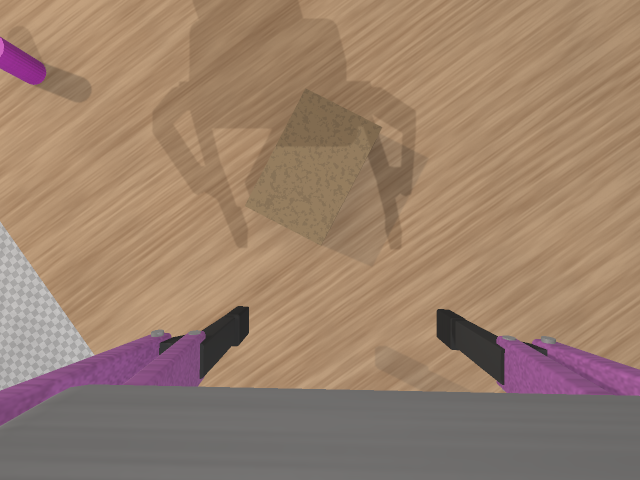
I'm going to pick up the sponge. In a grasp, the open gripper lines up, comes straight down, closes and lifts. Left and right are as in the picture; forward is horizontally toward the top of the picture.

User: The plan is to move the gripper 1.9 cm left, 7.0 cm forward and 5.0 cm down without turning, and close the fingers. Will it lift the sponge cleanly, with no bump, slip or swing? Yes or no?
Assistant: Yes
